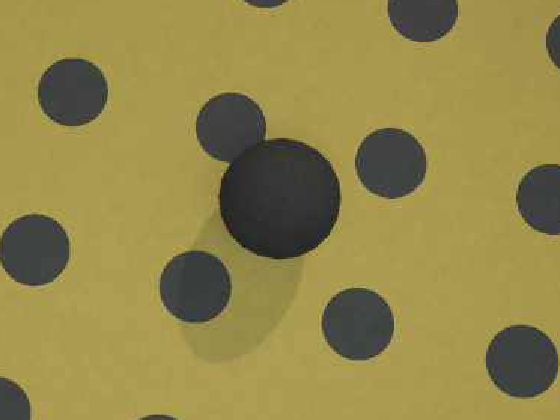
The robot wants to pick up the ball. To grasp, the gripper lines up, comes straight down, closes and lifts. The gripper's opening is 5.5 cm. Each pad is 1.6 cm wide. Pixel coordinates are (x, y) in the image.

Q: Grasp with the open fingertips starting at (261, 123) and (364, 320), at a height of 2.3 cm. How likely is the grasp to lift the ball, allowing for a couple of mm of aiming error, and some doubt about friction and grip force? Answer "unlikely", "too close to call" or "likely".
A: too close to call
